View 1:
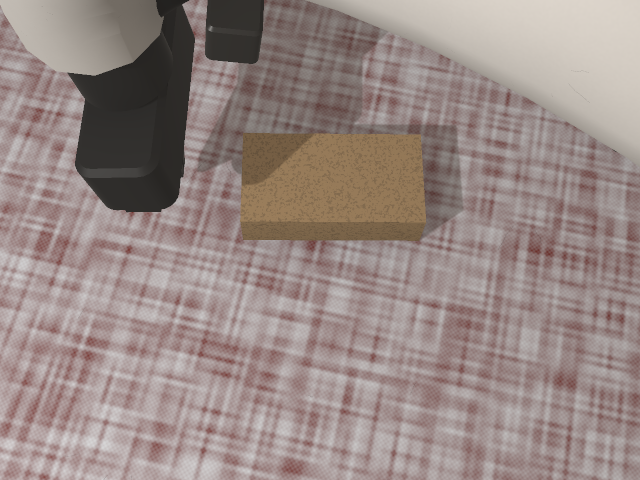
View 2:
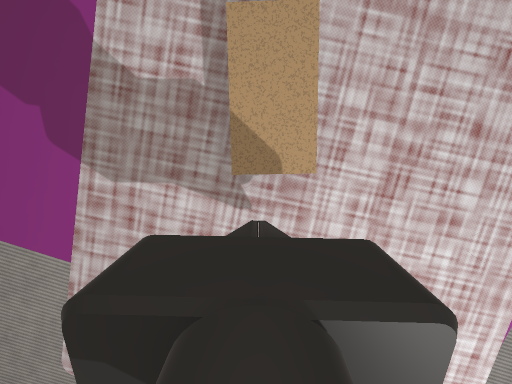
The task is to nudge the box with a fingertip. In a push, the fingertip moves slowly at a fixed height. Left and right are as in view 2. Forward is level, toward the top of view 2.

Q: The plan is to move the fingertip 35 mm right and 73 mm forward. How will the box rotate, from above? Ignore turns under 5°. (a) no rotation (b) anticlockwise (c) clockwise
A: b

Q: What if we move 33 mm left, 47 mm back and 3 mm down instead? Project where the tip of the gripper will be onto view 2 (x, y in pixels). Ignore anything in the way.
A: [220, 275]

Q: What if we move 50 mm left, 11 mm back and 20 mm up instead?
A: [188, 245]

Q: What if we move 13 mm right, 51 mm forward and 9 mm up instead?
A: [275, 158]
